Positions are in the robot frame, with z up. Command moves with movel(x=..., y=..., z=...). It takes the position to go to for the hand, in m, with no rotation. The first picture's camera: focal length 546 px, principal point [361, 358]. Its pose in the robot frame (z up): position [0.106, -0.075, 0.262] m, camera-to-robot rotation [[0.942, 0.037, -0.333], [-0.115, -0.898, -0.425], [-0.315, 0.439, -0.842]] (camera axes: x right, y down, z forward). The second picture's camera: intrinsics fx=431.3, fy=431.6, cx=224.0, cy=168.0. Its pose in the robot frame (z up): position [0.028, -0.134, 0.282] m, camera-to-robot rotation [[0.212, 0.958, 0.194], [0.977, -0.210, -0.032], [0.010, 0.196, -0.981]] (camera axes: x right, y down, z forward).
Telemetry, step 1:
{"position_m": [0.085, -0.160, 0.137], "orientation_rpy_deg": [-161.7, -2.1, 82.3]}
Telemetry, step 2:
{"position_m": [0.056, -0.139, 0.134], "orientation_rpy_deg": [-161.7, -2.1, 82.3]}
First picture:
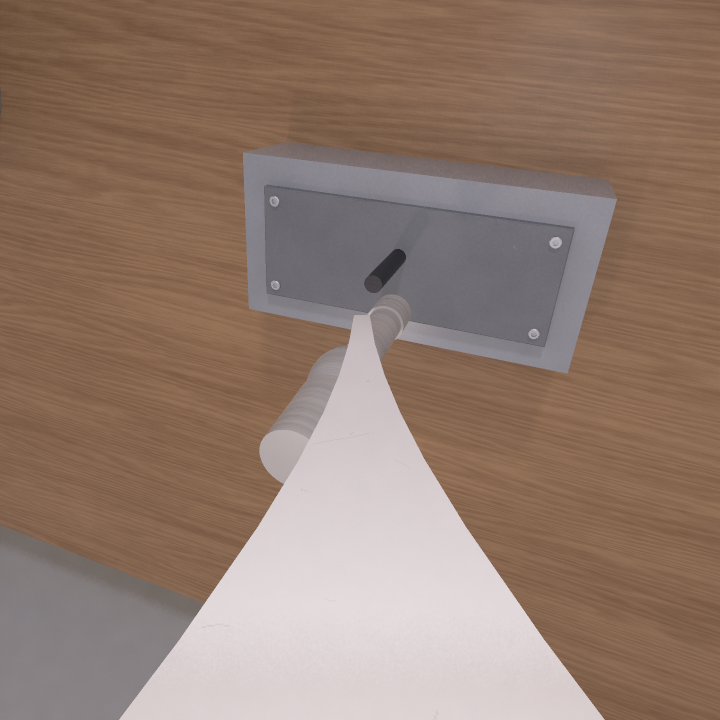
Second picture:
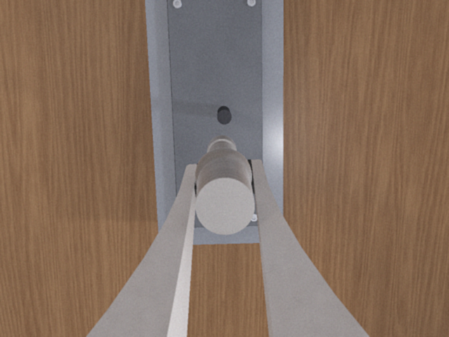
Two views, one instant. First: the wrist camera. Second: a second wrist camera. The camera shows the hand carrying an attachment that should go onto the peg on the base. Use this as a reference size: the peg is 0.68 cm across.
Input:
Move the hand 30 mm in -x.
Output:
movel(x=0.026, y=-0.139, z=0.134)
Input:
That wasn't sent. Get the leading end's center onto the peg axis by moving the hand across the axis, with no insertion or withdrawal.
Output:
movel(x=0.044, y=-0.135, z=0.134)
